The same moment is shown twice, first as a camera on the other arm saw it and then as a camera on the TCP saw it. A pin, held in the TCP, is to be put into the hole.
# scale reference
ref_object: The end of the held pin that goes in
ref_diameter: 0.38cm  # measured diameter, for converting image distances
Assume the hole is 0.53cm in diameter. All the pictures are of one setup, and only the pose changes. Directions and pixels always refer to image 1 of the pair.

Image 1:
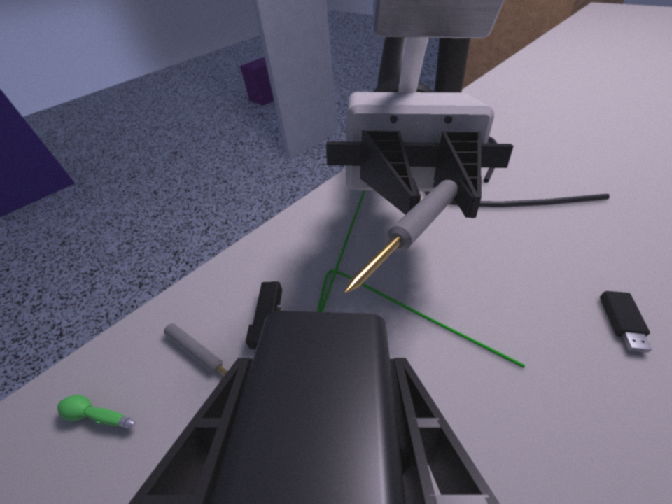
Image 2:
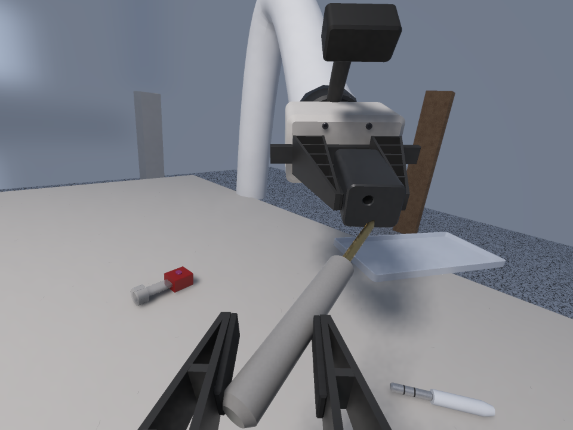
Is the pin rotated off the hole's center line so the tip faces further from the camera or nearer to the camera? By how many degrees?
0.7 degrees further
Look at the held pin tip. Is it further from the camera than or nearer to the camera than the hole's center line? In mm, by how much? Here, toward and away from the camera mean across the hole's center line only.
1 mm further
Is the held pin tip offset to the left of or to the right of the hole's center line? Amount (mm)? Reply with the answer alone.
1 mm right
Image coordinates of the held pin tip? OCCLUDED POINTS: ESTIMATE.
x=345, y=292
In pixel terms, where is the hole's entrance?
x=339, y=335
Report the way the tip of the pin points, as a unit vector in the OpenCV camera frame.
[-0.56, 0.46, -0.69]
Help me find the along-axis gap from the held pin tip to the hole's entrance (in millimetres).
18

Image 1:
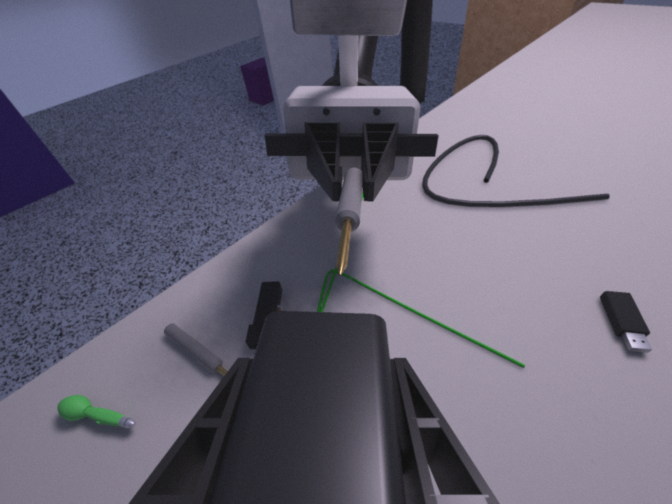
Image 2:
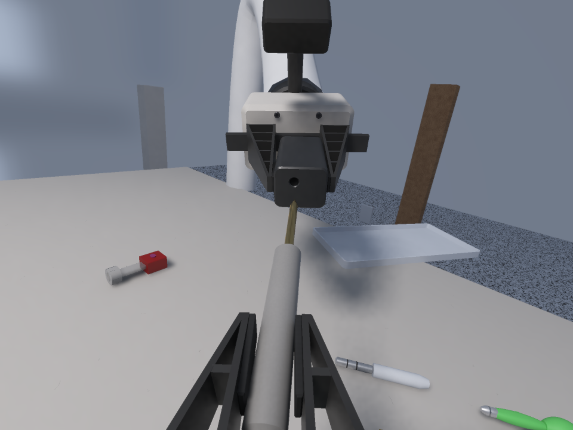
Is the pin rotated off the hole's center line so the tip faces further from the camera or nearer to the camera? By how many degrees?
2.3 degrees nearer
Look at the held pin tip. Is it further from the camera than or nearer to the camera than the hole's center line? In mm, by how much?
2 mm nearer
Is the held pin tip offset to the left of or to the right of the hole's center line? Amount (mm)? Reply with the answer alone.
1 mm left
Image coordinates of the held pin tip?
x=340, y=274
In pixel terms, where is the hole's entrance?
x=339, y=335
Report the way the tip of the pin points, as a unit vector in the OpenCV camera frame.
[-0.09, 0.52, -0.85]
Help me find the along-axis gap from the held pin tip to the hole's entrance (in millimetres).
24
